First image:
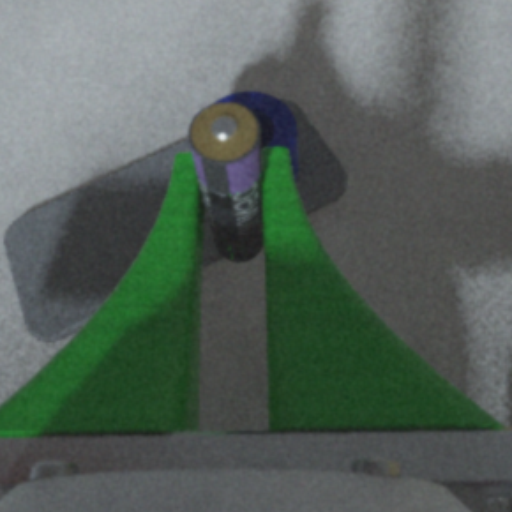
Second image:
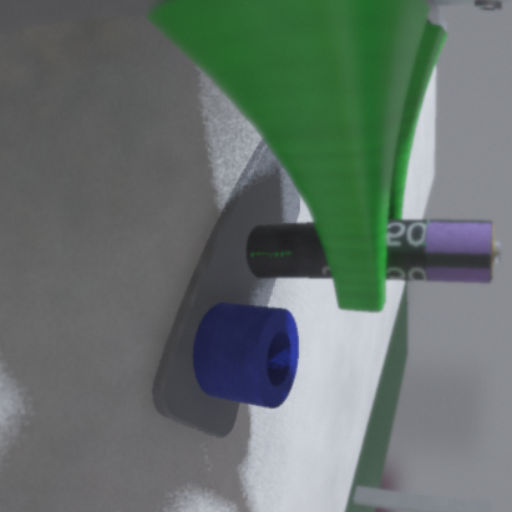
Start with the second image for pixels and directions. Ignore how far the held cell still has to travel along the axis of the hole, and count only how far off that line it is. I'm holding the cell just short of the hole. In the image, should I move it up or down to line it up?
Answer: down

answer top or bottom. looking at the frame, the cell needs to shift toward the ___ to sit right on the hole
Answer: bottom

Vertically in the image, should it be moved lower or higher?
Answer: Lower

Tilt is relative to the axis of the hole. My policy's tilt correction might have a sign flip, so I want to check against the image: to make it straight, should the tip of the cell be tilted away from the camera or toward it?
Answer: The tip should be tilted toward the camera.

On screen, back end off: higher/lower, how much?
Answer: Higher, 2°

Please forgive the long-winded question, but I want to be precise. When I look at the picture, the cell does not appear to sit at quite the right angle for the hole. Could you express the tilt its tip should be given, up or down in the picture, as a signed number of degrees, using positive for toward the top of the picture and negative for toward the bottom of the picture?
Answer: +2°

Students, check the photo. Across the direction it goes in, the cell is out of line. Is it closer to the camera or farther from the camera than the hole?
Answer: Closer

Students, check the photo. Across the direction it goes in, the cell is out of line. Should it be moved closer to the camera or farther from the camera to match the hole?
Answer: Farther

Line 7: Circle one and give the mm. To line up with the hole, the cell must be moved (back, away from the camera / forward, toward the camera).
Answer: Back, away from the camera, 15.5 mm
